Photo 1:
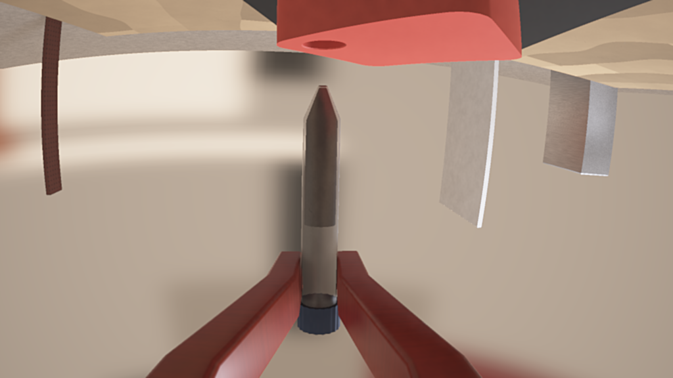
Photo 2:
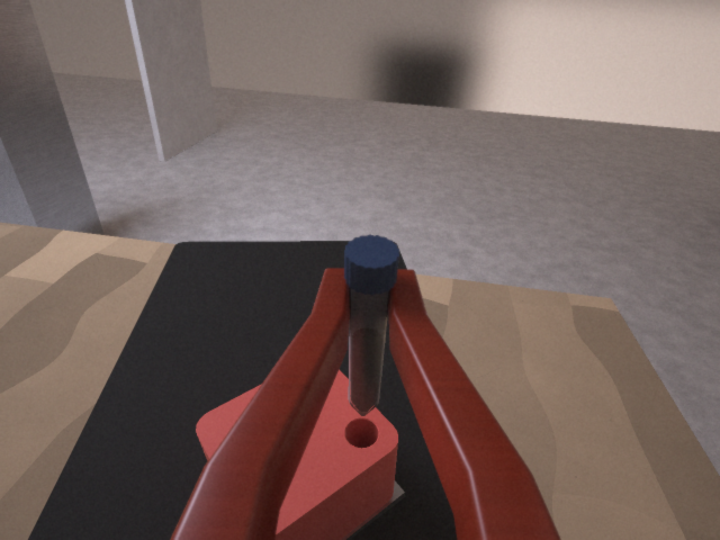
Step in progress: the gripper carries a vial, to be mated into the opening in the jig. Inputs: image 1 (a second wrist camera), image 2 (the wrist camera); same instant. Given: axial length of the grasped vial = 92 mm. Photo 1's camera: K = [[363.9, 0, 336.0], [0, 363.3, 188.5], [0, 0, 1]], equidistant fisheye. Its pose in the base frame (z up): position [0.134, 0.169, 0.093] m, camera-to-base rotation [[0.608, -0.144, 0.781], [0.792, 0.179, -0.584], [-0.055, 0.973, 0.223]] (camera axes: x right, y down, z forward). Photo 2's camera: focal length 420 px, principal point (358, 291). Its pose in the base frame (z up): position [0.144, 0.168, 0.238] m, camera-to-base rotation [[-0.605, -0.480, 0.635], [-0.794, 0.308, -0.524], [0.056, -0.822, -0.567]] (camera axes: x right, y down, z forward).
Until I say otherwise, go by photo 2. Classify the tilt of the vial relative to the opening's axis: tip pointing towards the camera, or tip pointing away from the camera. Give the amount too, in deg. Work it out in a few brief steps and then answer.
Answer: If it were straight, the vial would be seen about 37° from end-on
It's seen about 31° from end-on
Its tail end leans 37 - 31 = 6° towards the camera, so its tip points away from the camera
Answer: away, 6 deg
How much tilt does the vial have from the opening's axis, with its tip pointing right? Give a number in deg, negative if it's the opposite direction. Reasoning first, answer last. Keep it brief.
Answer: Tip at (363, 413)
50 mm back along its center line: (367, 340)
If it were straight, that would be at (363, 331)
The difference has a component of 3.7 px right
At about 2.65 px/mm, that's 3.7 / 2.65 = 1.4 mm
Its tail end leans asin(1.4 / 50) = 2° that way, so its tip points left
Answer: -2
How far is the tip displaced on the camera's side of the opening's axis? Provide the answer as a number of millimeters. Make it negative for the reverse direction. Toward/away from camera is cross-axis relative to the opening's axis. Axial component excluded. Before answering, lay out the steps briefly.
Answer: Photo 2: tip at (363, 413), opening at (361, 432)
Photo 1: tip at (322, 86), opening at (324, 45)
Let g be the gap along the axis, d the offset away from photo 2's camera, and s the offset to the right in photo 2
s ≈ 0.5 mm
In photo 2 it looks 8.4 mm out along the axis: 0.56 g + 0.83 d = 8.4
In photo 1 it looks 15.1 mm out along the axis: 0.98 g + 0.21 d + 0.01 s = 15.1
Solving: g = 15.5 mm, d = -0.3 mm
Answer: 0.3
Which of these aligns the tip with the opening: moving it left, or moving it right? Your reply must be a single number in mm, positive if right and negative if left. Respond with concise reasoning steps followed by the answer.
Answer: Tip at (363, 413), opening at (361, 432)
Gap along the axis ≈ 15.5 mm
Pushed straight in, it lands at (362, 433)
Its miss has a component of 1.0 px right
Scale that way ≈ 2.1 px/mm
Offset = 1.0 / 2.1 = 0.5 mm
Answer: -0.5
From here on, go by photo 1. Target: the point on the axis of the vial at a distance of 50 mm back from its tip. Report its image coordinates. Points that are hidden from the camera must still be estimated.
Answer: (319, 222)
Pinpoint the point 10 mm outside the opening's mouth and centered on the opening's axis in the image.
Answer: (324, 71)
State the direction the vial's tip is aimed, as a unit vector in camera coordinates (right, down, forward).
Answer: [0.02, -1.00, -0.08]
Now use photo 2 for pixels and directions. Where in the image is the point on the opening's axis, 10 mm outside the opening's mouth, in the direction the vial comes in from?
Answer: (361, 419)
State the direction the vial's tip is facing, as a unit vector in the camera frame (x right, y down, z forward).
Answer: [-0.02, 0.74, 0.68]
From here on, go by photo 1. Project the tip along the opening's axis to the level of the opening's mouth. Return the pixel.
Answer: (322, 45)
